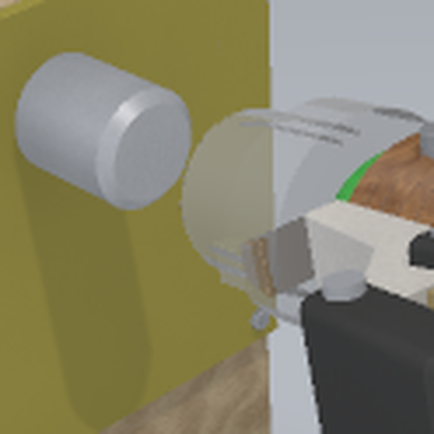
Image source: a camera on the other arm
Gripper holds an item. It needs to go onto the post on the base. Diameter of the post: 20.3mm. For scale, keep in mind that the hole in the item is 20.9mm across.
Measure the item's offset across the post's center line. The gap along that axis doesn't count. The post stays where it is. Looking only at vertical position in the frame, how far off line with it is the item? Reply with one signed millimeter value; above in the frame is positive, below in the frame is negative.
+1.0 mm
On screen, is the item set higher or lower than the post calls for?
higher
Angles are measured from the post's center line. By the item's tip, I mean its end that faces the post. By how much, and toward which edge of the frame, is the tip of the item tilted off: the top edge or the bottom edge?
5° toward the bottom edge
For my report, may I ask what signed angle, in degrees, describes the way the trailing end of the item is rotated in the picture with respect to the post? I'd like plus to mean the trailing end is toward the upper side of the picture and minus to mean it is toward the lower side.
+5°
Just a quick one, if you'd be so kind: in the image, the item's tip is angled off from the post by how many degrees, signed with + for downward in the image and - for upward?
+5°
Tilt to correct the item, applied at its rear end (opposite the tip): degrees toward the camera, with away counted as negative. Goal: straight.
-14°
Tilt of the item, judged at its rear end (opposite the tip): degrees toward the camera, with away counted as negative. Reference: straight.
14°
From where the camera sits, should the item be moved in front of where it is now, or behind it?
behind
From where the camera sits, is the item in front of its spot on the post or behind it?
in front
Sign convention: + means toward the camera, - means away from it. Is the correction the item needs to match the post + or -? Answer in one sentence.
The correction is -.
